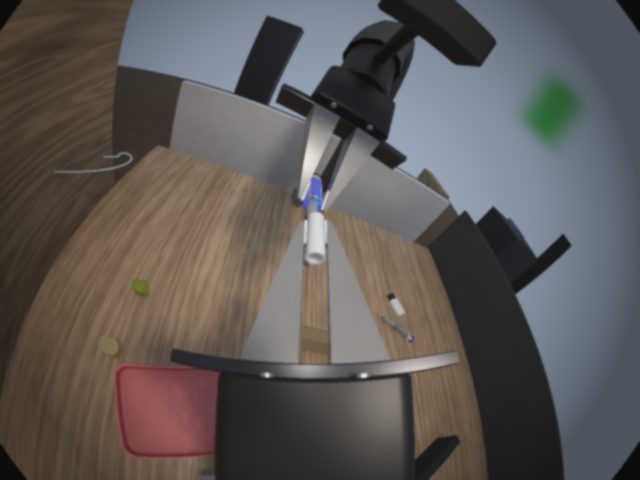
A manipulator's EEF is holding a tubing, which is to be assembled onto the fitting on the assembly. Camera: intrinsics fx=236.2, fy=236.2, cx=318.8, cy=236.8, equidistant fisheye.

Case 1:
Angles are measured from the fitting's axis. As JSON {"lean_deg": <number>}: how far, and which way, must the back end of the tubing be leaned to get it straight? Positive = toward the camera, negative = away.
{"lean_deg": 9}
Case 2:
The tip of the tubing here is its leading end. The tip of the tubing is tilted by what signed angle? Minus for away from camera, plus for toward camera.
+9°
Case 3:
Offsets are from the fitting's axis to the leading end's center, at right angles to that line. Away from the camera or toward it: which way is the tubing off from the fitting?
toward
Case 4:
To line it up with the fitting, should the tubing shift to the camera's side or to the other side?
the other side
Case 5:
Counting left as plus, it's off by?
-2 mm
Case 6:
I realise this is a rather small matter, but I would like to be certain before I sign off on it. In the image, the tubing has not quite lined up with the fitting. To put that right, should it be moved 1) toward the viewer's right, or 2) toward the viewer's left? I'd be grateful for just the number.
2
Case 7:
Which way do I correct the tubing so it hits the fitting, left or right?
left
